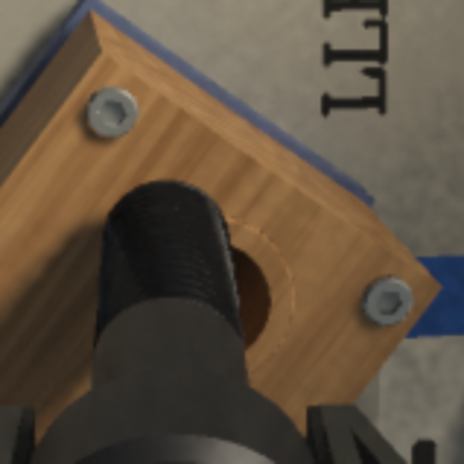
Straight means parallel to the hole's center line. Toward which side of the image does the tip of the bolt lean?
Right
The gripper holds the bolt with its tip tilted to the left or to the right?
The tip is tilted to the right.
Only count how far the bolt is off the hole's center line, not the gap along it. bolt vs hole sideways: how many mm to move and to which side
1.7 mm, right
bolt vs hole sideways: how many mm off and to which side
1.7 mm, left
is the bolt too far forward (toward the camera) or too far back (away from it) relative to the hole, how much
too far forward, 12.3 mm
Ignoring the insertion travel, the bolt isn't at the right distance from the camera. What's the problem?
It's too close to the camera.
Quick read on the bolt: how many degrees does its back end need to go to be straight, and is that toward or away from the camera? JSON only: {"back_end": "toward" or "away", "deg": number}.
{"back_end": "toward", "deg": 4}
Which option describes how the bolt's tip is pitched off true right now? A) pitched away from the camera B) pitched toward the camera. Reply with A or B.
B
